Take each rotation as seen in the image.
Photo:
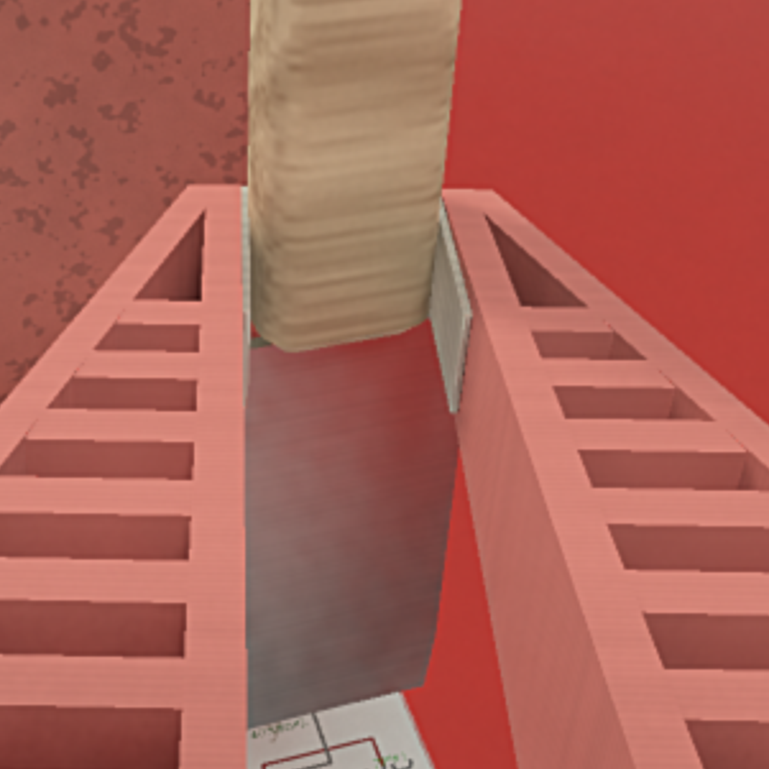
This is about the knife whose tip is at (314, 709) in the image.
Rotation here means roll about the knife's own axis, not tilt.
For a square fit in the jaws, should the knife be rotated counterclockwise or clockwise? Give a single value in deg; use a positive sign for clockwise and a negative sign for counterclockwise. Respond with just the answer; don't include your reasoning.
17
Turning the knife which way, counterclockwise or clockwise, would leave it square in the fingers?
Clockwise
